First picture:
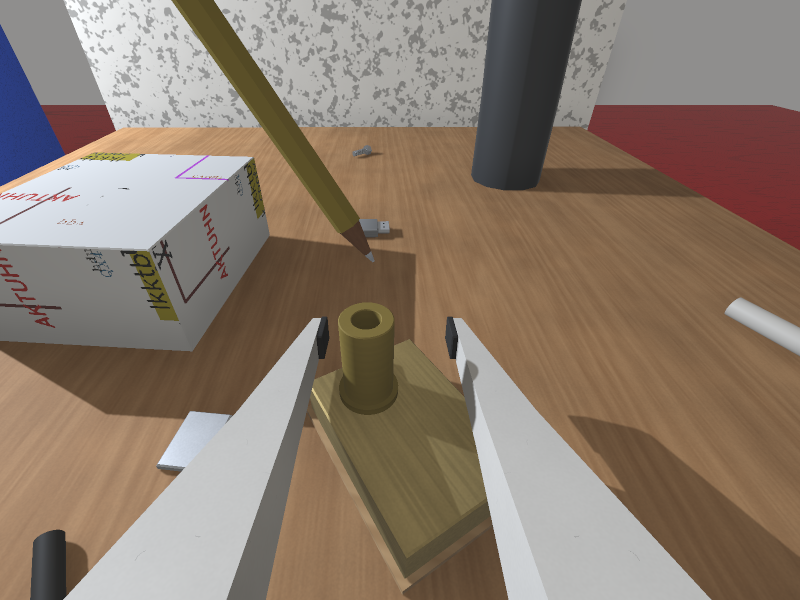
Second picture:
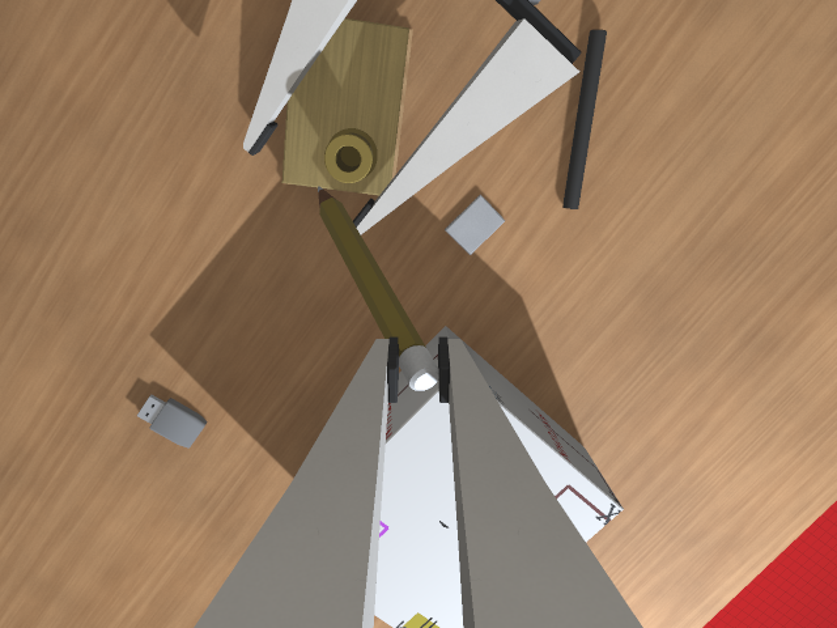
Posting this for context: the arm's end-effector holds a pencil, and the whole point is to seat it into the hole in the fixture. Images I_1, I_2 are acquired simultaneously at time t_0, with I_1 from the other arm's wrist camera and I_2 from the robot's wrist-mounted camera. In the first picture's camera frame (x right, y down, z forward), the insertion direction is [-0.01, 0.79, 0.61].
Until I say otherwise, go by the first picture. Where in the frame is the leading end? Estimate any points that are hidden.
(373, 261)

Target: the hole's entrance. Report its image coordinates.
(366, 318)

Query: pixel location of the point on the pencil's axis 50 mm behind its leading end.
(279, 125)

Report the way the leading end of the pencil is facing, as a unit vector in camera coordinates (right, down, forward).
[0.53, 0.74, 0.43]

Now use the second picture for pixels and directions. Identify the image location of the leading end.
(318, 187)

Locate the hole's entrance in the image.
(348, 158)

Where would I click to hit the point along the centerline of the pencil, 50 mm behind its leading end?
(362, 266)

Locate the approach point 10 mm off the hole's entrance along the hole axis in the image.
(346, 160)

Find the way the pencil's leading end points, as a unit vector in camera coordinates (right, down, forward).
[-0.39, -0.65, 0.65]

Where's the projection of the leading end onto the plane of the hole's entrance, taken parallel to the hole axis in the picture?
(322, 183)

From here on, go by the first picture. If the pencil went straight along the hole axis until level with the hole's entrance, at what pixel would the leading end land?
(374, 293)

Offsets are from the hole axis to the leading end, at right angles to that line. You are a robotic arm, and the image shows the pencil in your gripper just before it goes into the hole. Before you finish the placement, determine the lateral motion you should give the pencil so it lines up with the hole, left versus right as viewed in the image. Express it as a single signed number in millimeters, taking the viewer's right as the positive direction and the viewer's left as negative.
-3.0 mm

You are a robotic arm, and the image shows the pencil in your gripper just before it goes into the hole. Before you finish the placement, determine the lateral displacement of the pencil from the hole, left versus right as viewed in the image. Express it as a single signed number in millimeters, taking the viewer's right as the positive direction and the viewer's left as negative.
+3.0 mm

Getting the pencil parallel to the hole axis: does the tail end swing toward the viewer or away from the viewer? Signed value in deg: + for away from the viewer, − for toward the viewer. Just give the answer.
-10

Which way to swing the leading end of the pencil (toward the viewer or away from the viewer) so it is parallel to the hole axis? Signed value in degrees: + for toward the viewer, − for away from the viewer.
-10

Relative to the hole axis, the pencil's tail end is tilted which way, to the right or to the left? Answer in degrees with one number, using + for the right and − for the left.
-32

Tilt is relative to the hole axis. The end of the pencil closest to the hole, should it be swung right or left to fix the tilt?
It should be swung left.

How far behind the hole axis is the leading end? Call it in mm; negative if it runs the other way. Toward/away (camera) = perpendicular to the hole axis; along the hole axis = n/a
+14.1

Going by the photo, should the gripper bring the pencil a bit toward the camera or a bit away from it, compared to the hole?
A bit toward the camera, 14.1 mm.

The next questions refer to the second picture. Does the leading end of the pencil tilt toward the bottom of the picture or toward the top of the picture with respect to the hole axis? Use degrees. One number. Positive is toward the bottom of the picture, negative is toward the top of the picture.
-25

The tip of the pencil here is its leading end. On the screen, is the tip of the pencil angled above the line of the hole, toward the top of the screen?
Yes
